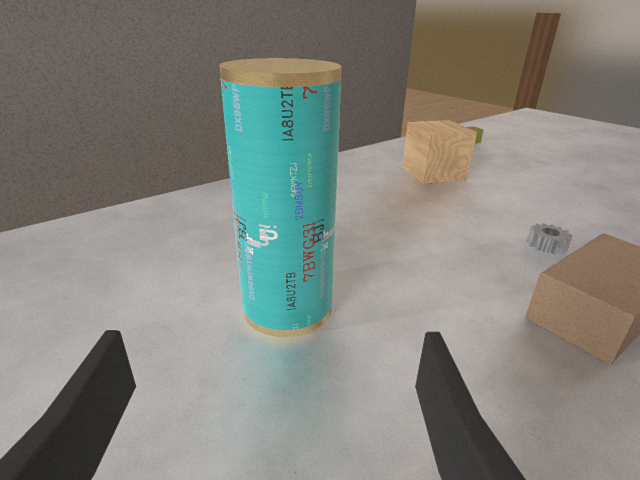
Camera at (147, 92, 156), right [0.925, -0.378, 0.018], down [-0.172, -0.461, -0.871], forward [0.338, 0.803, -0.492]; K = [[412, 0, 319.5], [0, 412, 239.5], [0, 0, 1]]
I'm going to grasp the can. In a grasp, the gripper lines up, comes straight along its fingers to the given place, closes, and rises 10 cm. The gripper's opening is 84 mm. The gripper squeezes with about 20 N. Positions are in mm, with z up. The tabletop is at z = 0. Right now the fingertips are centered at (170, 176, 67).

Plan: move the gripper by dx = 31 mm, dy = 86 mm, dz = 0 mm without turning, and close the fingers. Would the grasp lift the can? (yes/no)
no

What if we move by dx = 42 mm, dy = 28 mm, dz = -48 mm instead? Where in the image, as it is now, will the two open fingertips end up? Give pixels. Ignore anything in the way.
(256, 369) and (449, 369)

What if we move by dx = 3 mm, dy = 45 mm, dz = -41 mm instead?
(156, 353) and (353, 354)
